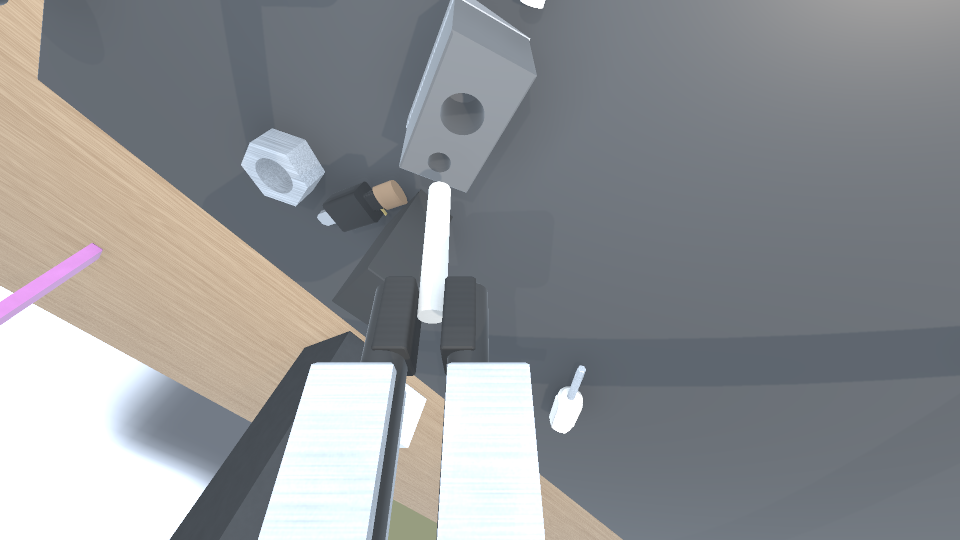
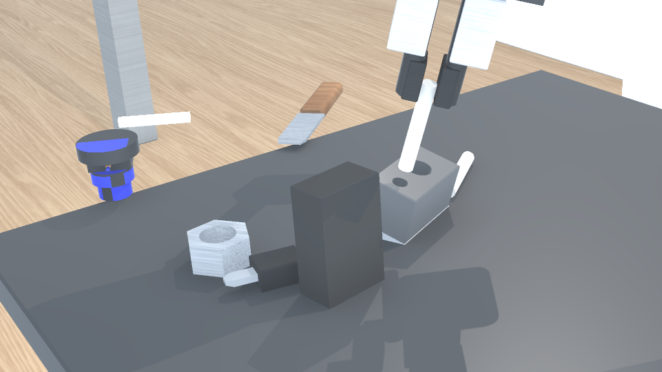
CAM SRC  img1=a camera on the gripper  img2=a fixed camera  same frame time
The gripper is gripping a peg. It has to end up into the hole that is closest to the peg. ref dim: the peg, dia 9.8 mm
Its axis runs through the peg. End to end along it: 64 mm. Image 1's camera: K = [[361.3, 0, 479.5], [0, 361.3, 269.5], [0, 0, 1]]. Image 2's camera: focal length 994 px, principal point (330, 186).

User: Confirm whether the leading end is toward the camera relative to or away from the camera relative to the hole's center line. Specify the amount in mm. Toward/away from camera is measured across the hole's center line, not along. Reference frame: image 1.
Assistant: 4 mm away
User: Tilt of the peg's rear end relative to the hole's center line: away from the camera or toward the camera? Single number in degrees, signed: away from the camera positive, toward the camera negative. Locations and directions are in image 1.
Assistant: 1
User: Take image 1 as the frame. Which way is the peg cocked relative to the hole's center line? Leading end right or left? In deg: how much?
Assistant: 1° left
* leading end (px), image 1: (439, 190)
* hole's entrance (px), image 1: (439, 162)
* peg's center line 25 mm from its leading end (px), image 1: (437, 232)
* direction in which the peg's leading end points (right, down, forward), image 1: [-0.02, -0.81, 0.59]
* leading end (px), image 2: (405, 167)
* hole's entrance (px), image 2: (400, 182)
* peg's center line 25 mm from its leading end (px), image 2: (414, 135)
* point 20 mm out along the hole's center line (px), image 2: (406, 157)
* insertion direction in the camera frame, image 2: [-0.18, 0.81, 0.55]
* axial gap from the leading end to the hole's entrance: 14 mm
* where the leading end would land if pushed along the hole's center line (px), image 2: (400, 185)
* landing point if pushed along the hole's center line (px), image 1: (441, 170)
